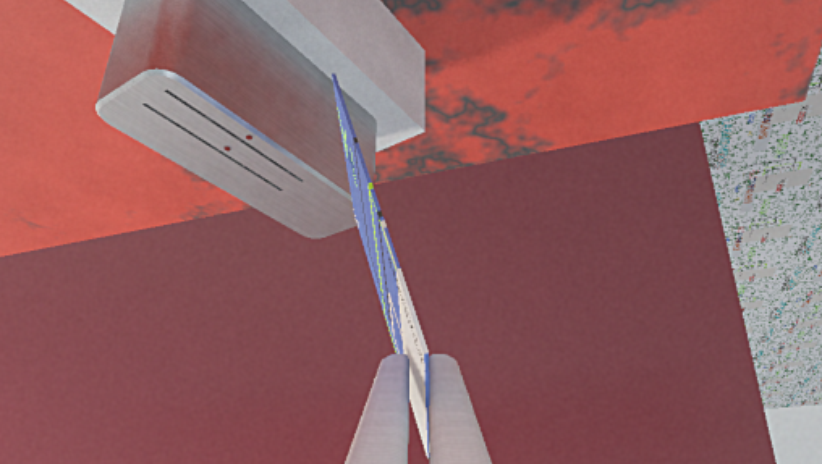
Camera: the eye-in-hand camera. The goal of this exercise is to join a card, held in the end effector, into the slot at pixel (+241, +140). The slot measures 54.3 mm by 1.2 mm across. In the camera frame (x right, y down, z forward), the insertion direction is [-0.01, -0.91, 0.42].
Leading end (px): [345, 151]
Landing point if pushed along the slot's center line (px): [347, 119]
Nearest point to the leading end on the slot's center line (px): [236, 172]
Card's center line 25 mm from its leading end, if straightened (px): [340, 226]

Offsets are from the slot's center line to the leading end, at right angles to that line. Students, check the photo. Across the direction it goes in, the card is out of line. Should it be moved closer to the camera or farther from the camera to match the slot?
Farther

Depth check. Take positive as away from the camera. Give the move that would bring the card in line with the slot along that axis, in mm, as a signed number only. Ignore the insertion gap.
+19

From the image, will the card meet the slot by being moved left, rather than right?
Yes

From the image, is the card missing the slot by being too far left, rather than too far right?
No

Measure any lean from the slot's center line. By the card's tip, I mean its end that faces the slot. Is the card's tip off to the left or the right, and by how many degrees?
The left, 13°

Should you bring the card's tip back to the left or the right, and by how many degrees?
The right, 13°

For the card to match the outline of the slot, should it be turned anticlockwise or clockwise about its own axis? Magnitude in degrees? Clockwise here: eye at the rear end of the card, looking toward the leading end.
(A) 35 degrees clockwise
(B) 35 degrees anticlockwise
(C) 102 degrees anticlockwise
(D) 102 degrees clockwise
B

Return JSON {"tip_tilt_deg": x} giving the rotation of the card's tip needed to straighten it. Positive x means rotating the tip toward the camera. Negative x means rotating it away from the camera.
{"tip_tilt_deg": 15}
